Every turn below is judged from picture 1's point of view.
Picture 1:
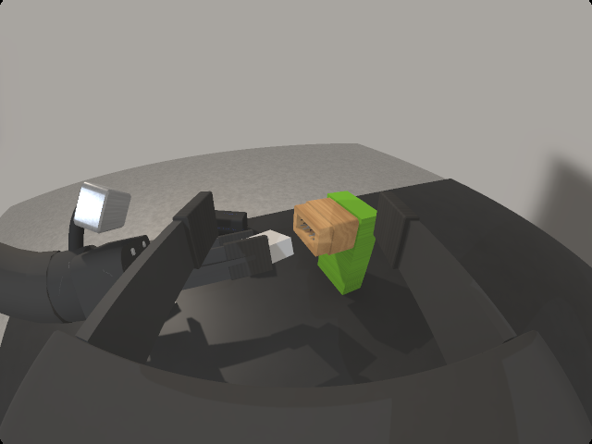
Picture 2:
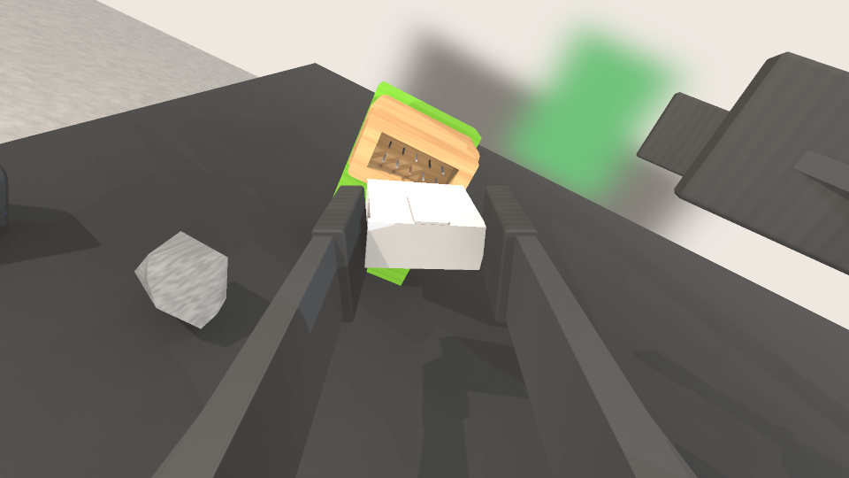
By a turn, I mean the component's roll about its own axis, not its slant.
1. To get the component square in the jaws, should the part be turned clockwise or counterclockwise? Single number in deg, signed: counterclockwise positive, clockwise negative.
8
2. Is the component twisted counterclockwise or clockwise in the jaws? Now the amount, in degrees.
clockwise, 8 deg
